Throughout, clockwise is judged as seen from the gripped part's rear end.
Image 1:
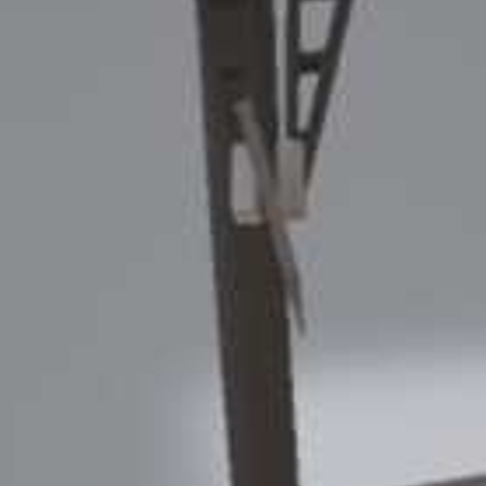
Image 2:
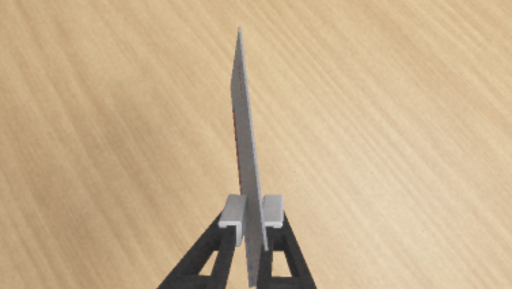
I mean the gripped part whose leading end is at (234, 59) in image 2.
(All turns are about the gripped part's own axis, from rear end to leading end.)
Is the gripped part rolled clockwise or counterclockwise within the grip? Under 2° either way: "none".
clockwise

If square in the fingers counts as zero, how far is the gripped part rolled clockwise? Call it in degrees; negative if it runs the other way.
11
